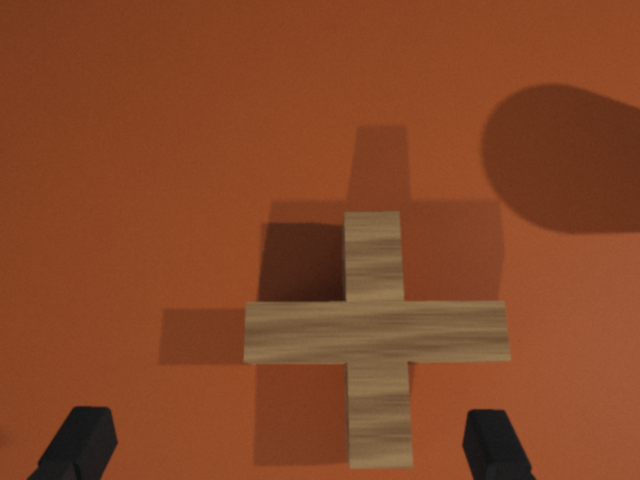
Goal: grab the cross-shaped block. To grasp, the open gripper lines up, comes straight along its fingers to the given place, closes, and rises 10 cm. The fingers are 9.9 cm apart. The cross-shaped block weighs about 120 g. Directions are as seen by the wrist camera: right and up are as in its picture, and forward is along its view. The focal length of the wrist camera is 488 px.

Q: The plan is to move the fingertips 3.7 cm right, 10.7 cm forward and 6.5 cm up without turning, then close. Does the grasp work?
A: No
